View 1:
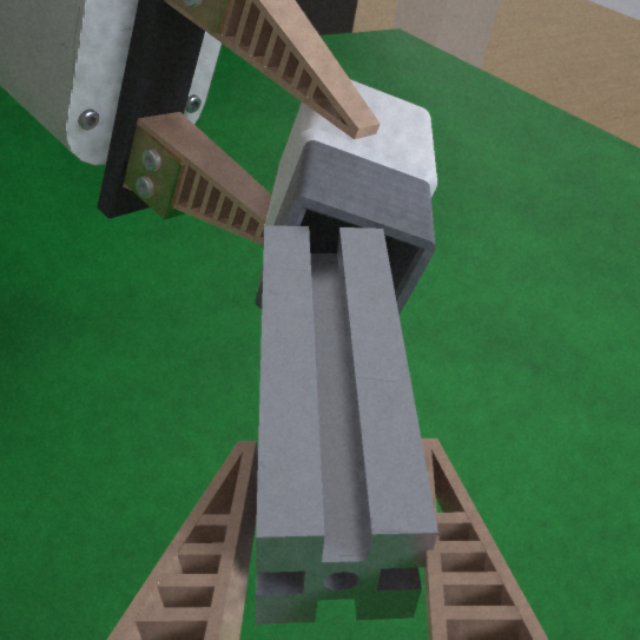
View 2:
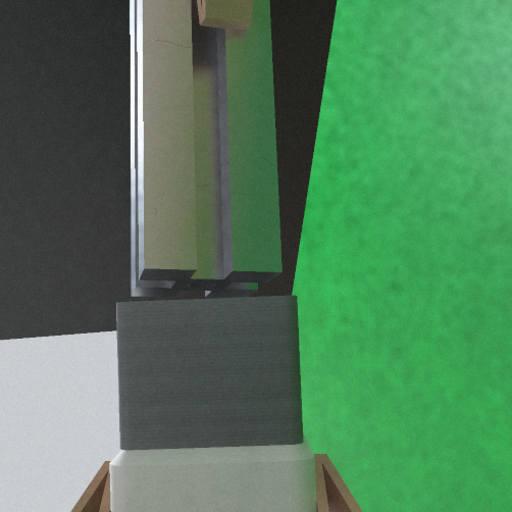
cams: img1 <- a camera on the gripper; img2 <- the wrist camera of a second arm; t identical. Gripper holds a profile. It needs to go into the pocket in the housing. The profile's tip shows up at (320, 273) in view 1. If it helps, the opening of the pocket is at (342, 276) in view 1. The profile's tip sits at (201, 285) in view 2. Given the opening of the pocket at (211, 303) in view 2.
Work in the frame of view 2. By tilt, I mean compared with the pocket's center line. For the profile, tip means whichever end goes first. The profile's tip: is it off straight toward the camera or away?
Toward, by 7°.
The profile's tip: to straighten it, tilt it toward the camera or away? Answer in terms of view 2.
Away, by 7°.
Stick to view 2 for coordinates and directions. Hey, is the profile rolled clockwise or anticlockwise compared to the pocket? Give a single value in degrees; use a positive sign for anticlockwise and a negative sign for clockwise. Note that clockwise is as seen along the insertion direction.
16
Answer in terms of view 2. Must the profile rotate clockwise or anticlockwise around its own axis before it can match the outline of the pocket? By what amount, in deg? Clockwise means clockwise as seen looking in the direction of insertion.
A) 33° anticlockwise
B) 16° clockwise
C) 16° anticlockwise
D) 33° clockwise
B
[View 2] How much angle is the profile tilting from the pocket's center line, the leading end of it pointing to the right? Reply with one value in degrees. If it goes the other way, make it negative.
-1
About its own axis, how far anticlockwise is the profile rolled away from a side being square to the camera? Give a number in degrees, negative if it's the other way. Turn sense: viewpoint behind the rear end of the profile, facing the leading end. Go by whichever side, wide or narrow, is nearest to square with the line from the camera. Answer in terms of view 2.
11
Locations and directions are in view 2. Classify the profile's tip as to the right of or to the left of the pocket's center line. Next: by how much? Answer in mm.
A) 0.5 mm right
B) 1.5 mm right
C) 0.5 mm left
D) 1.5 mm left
D
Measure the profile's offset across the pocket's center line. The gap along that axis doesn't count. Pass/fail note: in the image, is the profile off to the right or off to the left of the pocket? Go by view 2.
Off to the left
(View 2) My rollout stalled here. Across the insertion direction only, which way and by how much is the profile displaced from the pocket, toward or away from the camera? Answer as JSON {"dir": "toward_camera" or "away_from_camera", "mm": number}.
{"dir": "toward_camera", "mm": 4.3}
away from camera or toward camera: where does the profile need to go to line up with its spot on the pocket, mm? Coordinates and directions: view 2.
away from camera, 4.3 mm
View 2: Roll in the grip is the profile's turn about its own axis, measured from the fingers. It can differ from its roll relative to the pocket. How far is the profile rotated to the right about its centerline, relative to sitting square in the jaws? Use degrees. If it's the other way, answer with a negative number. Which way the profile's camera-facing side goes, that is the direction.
-7
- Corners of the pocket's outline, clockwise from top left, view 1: (306, 211), (419, 250), (374, 333), (269, 300)
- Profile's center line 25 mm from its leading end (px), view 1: (328, 377)
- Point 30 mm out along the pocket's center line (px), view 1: (332, 397)
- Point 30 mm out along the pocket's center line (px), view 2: (205, 123)
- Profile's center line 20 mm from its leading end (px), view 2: (198, 164)
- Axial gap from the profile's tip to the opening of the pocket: 2.7 mm
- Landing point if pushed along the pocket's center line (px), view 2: (202, 302)
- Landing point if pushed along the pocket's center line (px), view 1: (322, 263)
